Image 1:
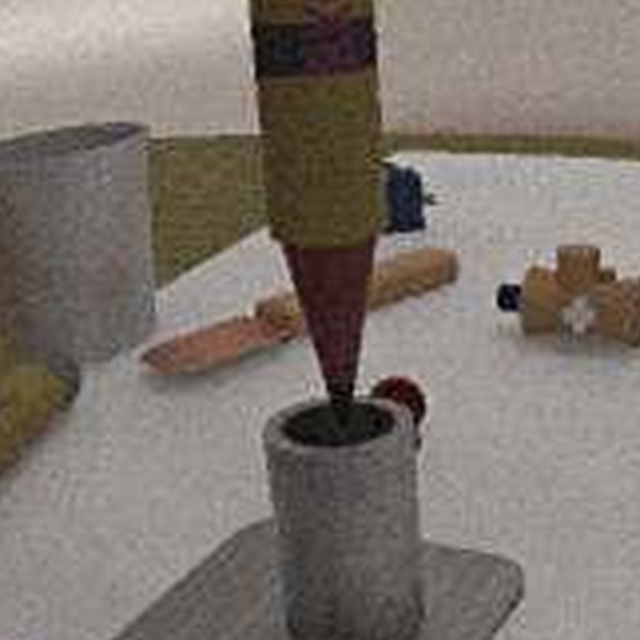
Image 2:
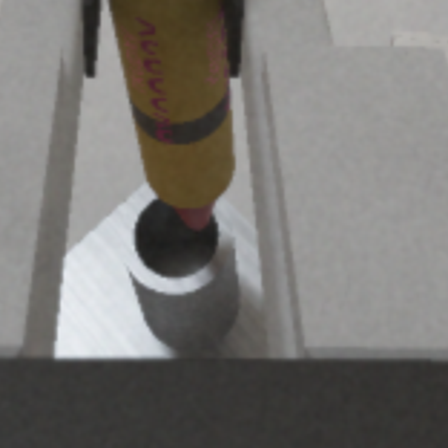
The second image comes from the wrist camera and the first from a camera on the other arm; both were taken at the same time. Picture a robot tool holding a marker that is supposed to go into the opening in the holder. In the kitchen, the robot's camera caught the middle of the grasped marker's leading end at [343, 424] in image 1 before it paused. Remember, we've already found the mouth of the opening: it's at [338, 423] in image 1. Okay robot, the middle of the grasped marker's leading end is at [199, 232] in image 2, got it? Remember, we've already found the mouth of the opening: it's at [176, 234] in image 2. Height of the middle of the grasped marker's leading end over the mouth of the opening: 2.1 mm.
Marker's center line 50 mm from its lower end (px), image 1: [320, 124]
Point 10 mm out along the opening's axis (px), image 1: [333, 369]
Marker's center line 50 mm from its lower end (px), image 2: [183, 121]
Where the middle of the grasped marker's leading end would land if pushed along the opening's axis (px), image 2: [199, 236]
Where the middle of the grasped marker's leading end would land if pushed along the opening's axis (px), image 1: [344, 436]
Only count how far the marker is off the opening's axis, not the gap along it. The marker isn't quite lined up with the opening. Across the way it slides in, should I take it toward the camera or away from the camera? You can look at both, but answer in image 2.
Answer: away
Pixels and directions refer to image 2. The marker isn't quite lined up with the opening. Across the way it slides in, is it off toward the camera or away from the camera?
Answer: toward
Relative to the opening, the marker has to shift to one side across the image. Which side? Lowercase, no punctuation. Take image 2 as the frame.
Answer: left
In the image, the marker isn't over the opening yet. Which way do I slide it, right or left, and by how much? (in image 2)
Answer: Left, 5.1 mm
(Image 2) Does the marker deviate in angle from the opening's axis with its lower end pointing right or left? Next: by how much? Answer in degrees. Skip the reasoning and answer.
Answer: Left, 1.0°
